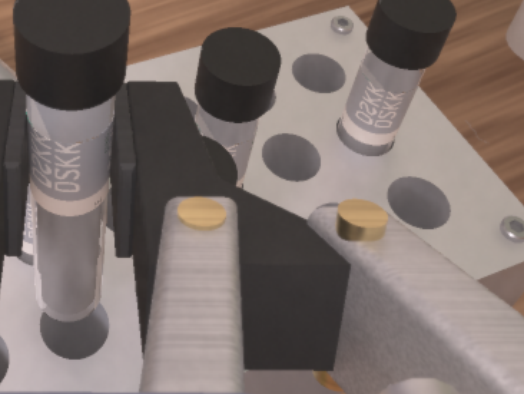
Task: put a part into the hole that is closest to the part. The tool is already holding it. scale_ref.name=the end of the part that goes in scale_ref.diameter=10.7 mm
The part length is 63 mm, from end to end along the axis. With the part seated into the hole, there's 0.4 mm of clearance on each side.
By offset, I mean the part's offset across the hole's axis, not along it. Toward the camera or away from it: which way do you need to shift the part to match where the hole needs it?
Toward
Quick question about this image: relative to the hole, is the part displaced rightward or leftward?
It's displaced leftward.
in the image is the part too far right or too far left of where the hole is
too far left
